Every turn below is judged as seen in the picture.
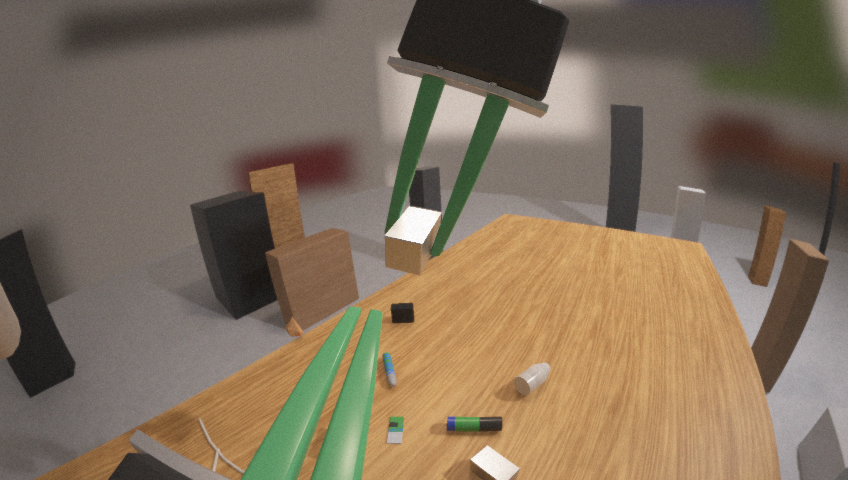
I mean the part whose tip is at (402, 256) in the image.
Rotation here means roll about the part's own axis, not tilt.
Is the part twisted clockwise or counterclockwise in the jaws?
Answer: Counterclockwise

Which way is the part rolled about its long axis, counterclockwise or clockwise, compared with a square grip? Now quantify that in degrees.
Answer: 12 degrees counterclockwise
